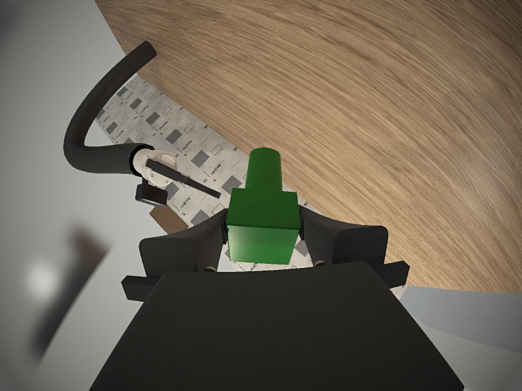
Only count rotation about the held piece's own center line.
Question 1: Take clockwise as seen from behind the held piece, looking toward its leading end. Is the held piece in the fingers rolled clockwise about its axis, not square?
yes
